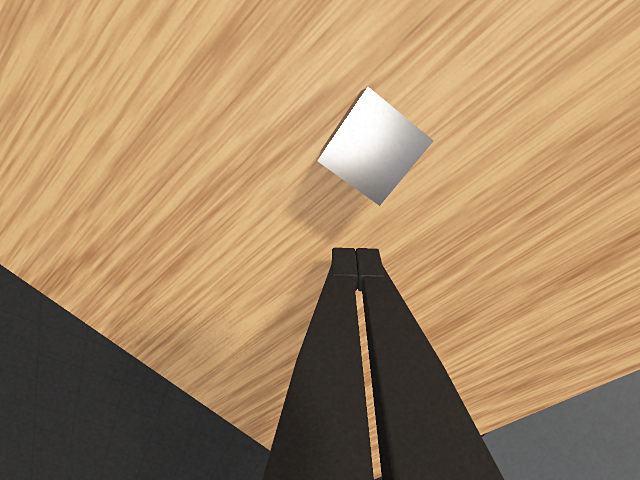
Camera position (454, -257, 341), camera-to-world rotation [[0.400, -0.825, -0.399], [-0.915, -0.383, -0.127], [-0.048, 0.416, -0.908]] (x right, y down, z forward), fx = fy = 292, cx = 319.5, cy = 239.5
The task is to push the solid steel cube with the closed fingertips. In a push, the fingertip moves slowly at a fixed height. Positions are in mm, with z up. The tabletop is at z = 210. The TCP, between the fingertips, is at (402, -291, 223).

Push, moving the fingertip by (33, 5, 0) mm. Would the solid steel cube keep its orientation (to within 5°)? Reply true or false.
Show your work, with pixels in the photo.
The push goes from (355, 255) to (379, 184).
In the photo, it goes mostly up.
The center of mass is at (369, 146).
The push's line passes right of the center of mass.
Pushing up, right of the center of mass, turns it counterclockwise.
Answer: false

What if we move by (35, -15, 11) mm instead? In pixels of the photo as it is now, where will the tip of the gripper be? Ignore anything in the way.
(432, 208)

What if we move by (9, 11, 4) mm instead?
(341, 231)

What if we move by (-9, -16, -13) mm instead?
(373, 269)

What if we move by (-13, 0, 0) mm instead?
(342, 276)
